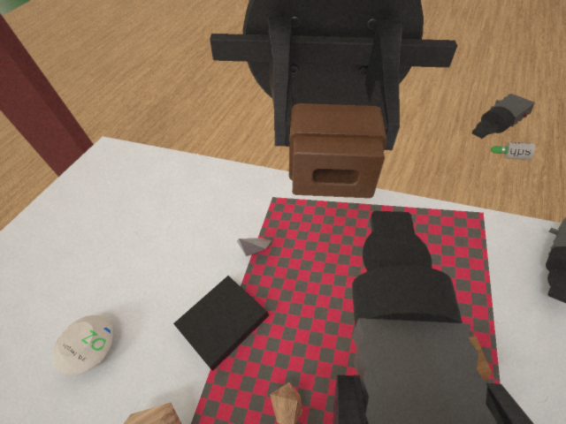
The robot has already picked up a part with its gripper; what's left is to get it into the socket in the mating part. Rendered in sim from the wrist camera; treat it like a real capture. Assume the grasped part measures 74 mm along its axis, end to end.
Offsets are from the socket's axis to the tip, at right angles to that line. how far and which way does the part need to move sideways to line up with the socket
16.8 mm left

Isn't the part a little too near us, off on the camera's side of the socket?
No

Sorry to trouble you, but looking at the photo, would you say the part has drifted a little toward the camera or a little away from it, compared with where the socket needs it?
away

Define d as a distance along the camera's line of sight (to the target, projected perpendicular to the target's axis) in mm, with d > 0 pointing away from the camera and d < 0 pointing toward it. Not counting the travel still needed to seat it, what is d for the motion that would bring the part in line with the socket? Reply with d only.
-14.1
